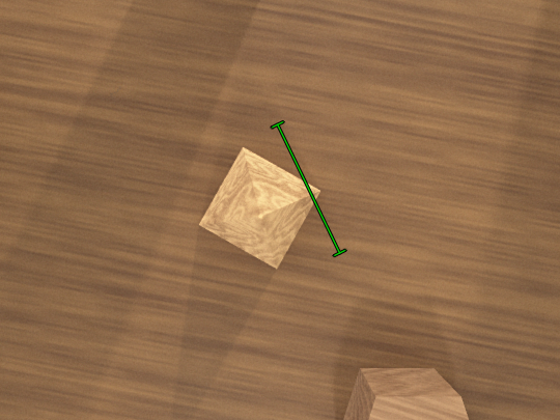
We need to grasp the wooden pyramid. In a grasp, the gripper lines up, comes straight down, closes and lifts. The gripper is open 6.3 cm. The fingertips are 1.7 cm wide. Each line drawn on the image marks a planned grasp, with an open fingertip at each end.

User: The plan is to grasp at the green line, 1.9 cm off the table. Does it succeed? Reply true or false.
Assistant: false
